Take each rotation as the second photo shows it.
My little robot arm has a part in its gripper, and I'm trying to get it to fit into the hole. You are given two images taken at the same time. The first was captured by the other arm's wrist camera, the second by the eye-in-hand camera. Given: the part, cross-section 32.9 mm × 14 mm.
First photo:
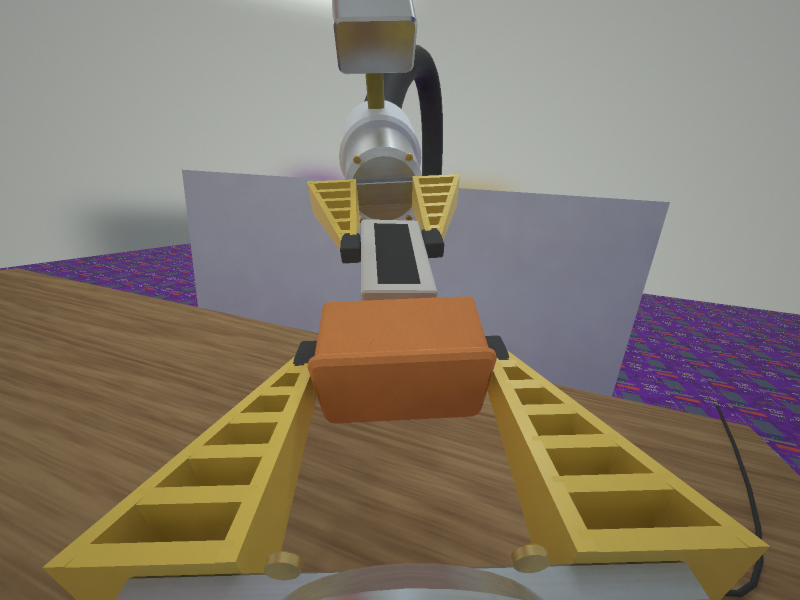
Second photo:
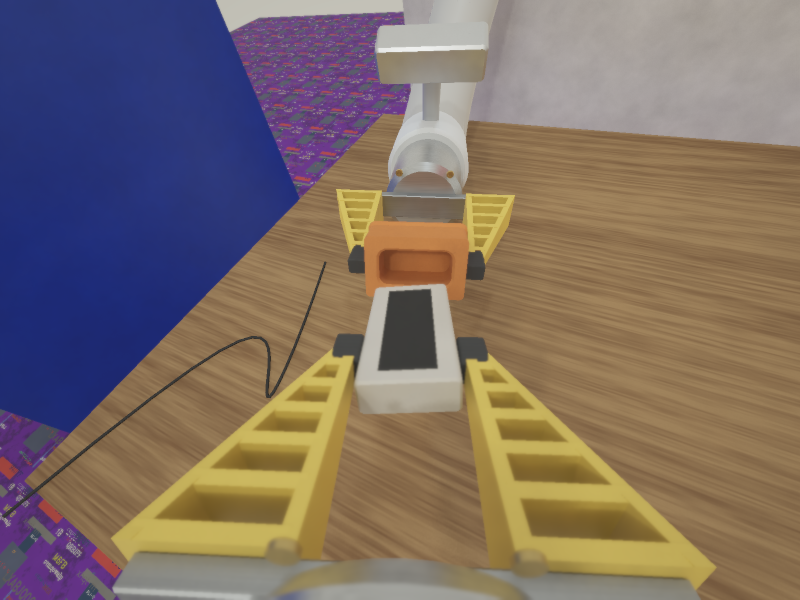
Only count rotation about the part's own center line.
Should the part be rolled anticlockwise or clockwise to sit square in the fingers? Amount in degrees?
5.3 degrees clockwise
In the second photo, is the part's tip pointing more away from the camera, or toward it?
Away
